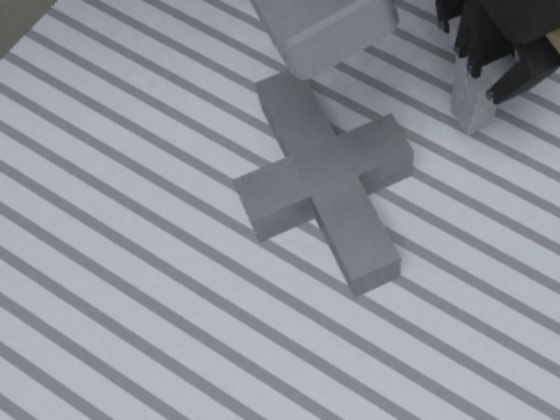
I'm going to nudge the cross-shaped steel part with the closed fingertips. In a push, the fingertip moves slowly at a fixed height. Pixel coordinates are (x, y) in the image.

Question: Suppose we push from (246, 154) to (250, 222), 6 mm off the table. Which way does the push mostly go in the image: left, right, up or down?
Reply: down

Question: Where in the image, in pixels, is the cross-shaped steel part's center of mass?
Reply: (325, 177)

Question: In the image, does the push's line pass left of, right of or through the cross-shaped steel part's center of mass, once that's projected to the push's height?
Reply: Left of it

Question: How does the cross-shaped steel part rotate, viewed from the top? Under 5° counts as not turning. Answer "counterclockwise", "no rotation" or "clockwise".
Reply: counterclockwise
